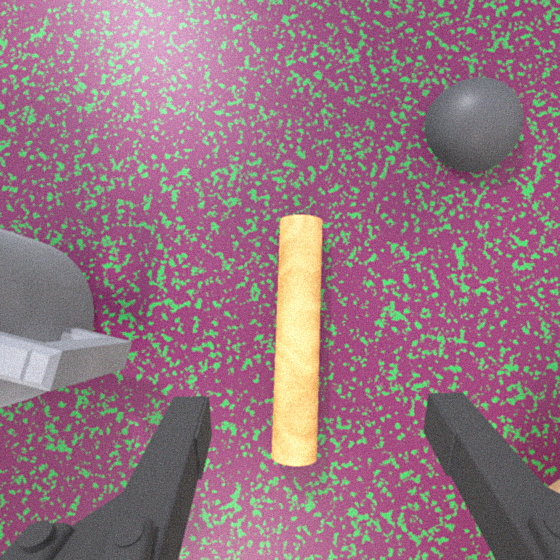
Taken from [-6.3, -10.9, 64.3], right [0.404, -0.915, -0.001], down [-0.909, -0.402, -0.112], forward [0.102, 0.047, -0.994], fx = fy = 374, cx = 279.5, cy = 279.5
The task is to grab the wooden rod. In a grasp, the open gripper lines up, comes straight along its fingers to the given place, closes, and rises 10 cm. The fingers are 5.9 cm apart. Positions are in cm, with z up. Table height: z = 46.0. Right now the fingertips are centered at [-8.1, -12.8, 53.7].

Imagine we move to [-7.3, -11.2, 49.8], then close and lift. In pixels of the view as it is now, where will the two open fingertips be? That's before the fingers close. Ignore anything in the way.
[200, 350] and [354, 348]

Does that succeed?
No

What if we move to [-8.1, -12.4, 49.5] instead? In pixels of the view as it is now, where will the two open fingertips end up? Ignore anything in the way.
[219, 383] and [372, 381]

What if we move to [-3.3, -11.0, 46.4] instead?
[246, 268] and [367, 266]

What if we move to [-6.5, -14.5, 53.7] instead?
[289, 385] and [502, 382]

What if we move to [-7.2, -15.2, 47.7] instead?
[294, 384] and [430, 382]
